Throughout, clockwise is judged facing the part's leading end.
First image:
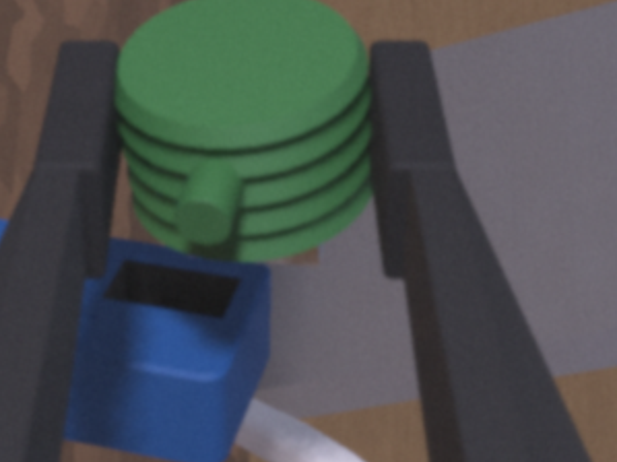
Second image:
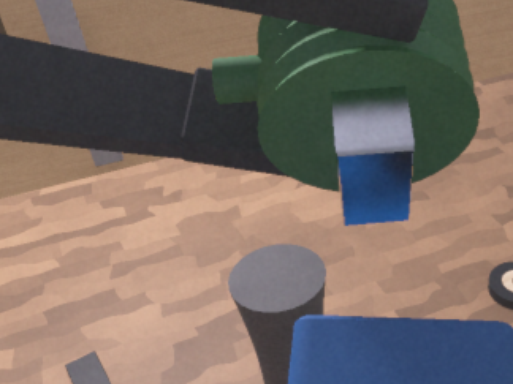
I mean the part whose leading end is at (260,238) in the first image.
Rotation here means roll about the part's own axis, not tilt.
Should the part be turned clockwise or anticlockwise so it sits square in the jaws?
clockwise

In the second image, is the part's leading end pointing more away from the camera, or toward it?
toward
